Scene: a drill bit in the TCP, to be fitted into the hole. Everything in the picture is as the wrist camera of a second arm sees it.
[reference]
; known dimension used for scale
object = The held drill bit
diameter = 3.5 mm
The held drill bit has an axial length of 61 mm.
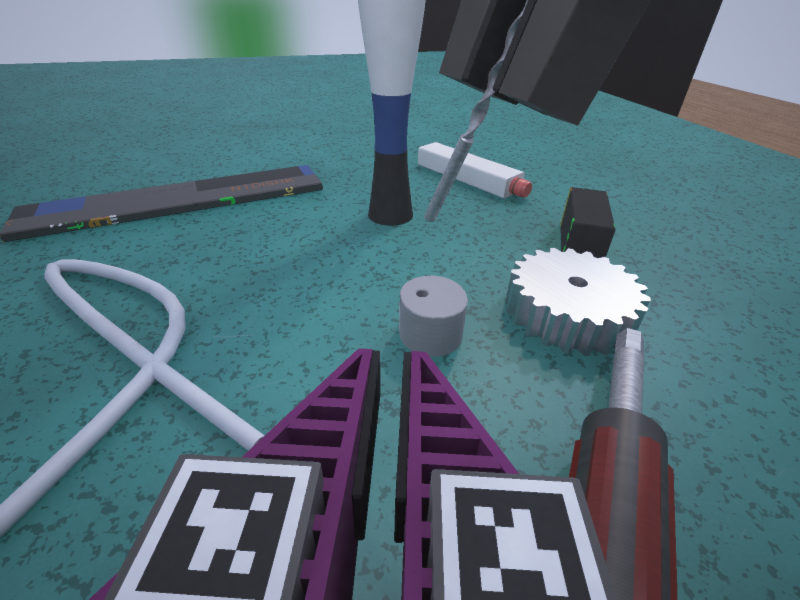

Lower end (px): [429, 218]
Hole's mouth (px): [422, 292]
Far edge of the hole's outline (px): [422, 289]
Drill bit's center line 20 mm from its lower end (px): [456, 162]
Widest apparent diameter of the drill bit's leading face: 12 px
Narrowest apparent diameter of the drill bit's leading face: 7 px
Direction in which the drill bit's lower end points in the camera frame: [-0.28, 0.60, 0.75]
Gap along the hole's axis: 29 mm
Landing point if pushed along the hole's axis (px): [424, 296]
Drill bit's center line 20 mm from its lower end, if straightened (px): [433, 150]
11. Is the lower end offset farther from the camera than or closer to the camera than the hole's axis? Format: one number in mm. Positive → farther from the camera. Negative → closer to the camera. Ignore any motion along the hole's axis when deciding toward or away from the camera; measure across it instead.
-2
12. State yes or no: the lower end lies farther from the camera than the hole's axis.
No
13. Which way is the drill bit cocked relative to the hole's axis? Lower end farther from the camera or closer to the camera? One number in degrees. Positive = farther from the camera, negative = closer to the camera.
13.3
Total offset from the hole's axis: 2 mm
